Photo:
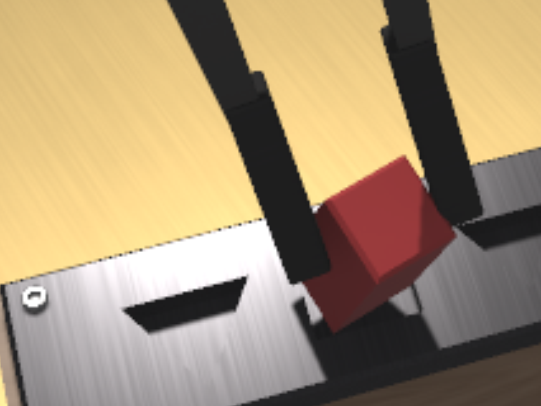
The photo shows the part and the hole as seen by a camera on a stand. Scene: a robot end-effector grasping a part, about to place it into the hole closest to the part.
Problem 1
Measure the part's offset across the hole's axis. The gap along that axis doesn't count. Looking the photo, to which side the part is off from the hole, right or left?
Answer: Left
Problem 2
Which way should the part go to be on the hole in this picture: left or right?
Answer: right
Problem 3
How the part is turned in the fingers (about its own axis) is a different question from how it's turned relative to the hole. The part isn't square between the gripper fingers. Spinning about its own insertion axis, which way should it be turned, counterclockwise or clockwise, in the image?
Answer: clockwise
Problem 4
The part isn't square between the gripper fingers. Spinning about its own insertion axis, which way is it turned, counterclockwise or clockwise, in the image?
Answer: counterclockwise
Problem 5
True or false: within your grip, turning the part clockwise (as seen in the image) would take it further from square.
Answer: False
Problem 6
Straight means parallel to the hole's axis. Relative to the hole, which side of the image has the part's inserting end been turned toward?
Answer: Left
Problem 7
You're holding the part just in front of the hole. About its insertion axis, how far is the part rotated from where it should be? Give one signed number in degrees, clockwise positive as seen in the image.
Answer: -20°
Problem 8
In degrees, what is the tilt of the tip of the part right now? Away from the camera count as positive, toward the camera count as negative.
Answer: +16°
